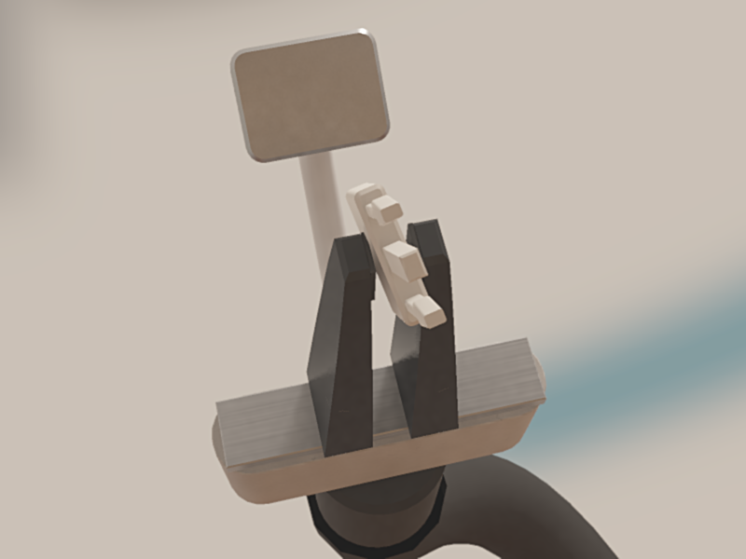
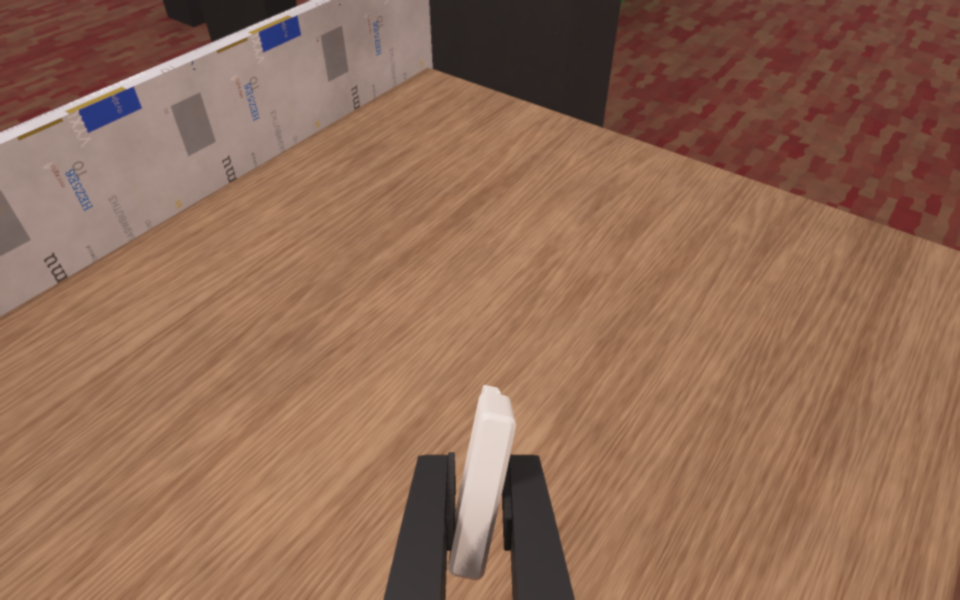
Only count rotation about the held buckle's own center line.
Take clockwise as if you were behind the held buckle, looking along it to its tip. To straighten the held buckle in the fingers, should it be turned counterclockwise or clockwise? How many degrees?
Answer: Counterclockwise, 12°
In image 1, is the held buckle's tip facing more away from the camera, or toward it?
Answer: Toward
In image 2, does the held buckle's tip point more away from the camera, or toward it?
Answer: Away
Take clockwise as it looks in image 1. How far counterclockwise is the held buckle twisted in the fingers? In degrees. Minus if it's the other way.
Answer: +12
